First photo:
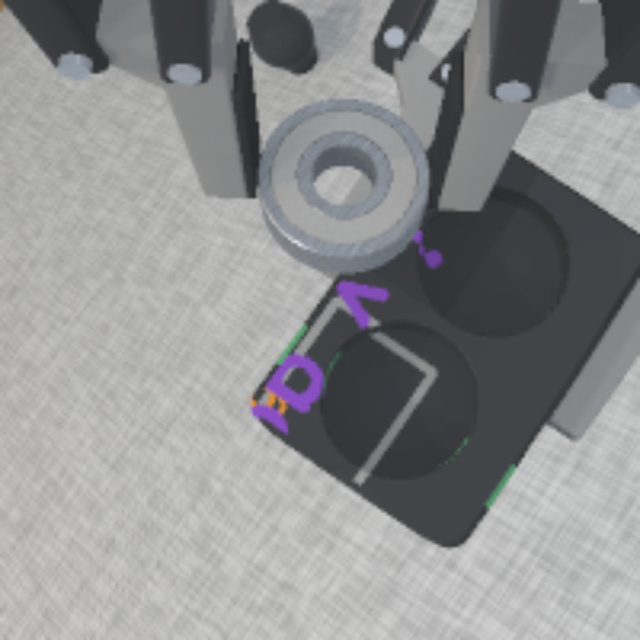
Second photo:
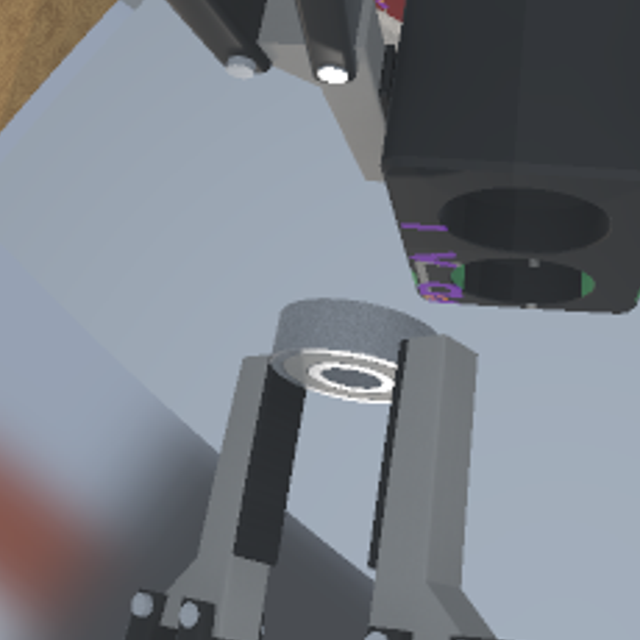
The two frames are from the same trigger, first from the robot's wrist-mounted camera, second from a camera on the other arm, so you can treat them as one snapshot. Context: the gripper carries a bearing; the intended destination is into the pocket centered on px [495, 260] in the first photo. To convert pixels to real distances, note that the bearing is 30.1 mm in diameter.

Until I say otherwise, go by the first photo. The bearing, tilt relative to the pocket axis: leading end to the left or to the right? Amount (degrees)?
Left, 2°

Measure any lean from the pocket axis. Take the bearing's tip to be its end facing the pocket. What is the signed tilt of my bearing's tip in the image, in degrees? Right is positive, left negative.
-2°

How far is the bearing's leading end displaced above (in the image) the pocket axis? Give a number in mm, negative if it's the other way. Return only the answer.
+7.7

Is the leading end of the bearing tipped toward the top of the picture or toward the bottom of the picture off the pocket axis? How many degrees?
Down, 6°

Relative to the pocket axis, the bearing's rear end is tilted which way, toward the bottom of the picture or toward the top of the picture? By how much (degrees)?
Up, 6°
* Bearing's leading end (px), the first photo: (343, 194)
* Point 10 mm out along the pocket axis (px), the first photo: (501, 247)
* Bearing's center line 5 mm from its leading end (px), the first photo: (343, 184)
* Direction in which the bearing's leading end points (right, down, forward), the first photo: [-0.03, 0.38, 0.92]
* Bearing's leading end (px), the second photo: (359, 331)
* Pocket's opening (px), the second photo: (525, 224)
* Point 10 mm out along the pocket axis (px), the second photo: (521, 277)
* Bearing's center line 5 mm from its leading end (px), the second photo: (355, 357)
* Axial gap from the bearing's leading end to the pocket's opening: 19.0 mm
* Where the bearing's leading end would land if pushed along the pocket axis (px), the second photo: (372, 235)
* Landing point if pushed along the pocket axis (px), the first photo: (343, 222)
